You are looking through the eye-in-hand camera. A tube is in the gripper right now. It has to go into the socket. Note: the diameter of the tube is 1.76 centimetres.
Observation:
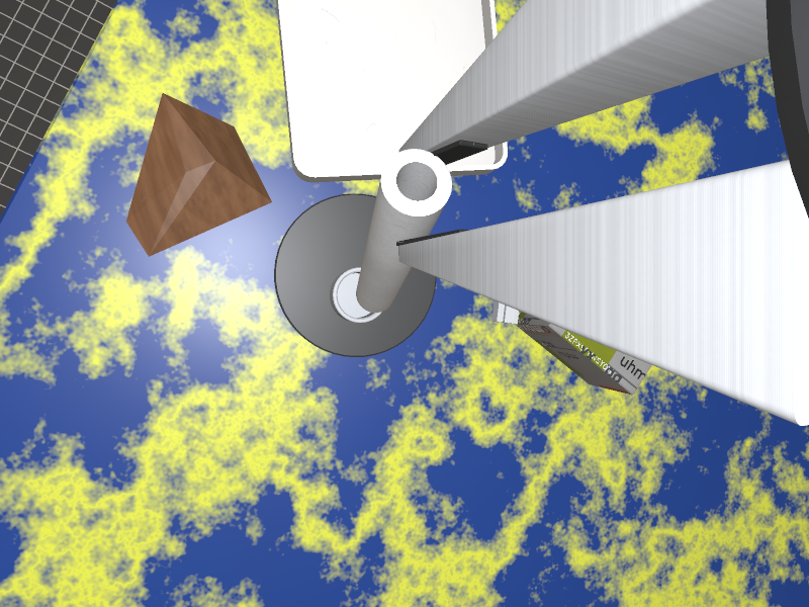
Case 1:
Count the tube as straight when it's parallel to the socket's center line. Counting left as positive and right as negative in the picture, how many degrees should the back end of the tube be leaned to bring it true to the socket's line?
-6°
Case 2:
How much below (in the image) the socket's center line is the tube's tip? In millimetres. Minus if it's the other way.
-1
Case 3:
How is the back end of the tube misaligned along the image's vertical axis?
Tilted up
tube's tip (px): (375, 293)
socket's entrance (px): (360, 295)
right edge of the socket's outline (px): (383, 295)
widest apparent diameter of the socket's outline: 46 px
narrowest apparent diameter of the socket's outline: 45 px
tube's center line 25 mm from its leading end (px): (379, 281)
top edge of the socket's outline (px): (360, 271)
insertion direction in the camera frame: [-0.24, 0.00, 0.97]
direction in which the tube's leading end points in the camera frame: [-0.13, 0.20, 0.97]
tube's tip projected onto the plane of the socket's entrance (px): (373, 294)
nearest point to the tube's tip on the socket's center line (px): (362, 294)
